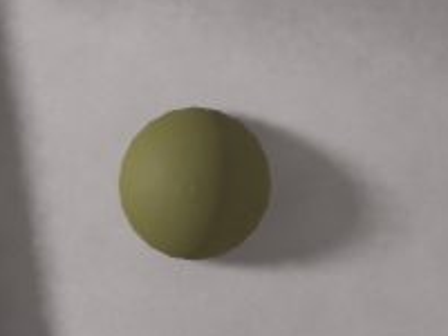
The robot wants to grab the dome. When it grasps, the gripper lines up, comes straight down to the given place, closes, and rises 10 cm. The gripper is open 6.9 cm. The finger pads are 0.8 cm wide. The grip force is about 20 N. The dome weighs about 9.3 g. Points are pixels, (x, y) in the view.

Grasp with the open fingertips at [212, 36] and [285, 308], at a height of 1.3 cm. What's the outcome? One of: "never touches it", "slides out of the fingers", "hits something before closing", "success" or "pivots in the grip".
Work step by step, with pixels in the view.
Way in: clear.
The fingers overlap it by 0.3 cm from their tips.
They meet a corner or a slope.
That's too steep for friction to hold.
Answer: slides out of the fingers
